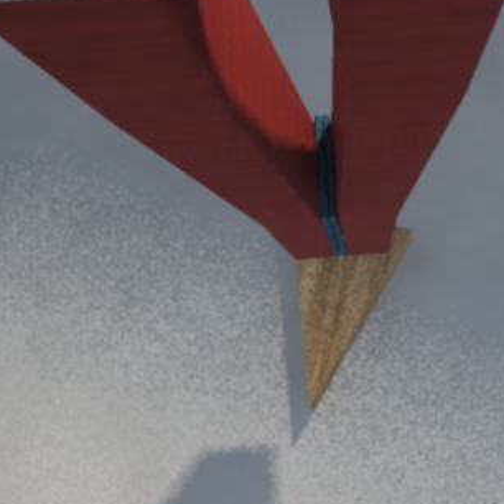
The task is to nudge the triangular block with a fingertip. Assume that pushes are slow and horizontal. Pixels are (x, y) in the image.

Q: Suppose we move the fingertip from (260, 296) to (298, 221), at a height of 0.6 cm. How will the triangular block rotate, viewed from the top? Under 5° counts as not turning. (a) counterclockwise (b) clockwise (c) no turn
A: b
